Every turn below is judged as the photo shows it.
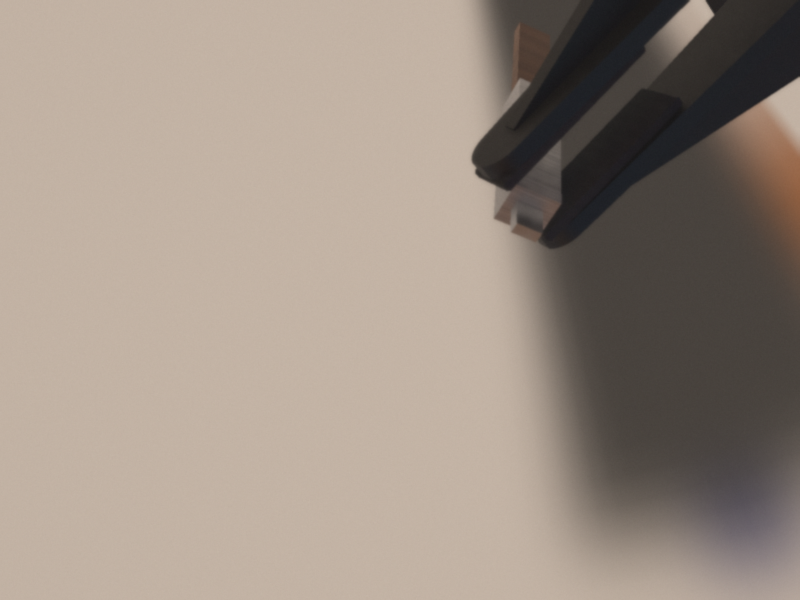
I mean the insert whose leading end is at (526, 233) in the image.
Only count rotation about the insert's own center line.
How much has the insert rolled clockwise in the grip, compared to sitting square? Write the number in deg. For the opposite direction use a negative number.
-29
